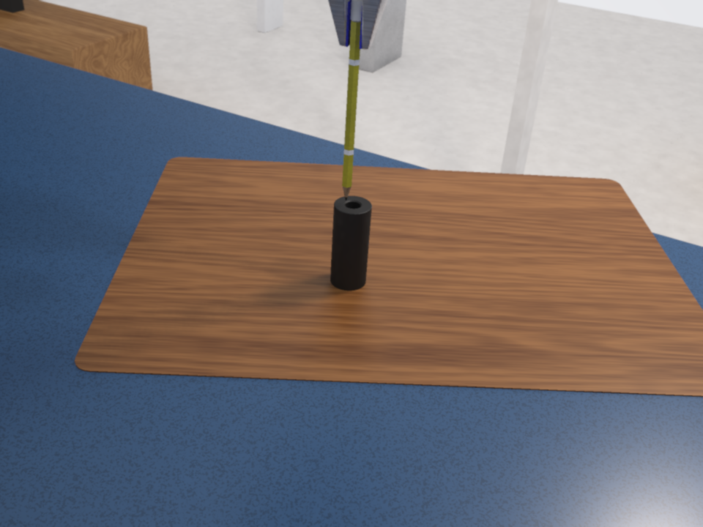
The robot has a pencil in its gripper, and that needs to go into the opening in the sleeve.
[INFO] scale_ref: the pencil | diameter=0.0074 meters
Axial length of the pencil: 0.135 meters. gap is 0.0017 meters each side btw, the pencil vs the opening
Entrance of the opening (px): (352, 204)
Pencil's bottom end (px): (346, 200)
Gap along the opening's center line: 3.4 mm
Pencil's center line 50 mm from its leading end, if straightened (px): (350, 132)
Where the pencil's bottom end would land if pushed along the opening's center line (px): (345, 204)
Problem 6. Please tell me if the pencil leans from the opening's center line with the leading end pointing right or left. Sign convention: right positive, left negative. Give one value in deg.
0
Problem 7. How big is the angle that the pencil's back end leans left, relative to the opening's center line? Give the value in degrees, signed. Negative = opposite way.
0
